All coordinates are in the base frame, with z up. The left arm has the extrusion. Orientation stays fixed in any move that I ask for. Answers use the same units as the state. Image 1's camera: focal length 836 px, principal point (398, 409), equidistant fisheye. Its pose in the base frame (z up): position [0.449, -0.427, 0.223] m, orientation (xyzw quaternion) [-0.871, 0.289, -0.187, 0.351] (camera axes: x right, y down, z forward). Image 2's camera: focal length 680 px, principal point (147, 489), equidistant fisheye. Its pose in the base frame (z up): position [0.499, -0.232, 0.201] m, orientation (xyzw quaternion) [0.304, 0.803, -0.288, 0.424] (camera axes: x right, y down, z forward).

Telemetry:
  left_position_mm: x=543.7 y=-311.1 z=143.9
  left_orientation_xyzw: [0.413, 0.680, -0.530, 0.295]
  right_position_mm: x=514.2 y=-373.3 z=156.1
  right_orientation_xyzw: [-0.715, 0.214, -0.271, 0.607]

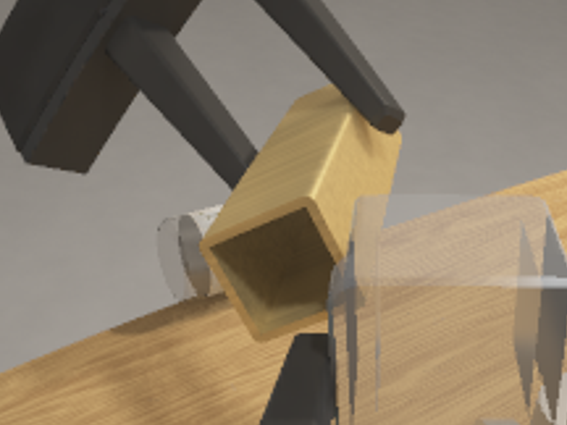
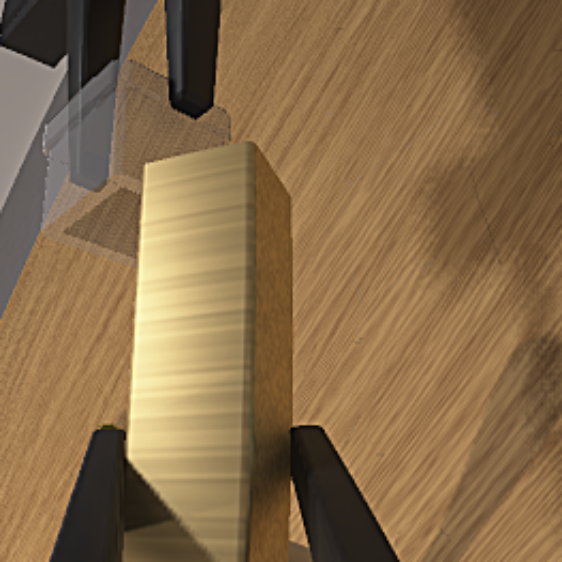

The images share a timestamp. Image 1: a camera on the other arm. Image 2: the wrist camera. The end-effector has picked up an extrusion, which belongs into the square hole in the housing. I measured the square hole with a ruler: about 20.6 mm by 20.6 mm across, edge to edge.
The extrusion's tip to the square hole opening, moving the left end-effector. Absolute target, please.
x=561.3 y=-328.9 z=147.1
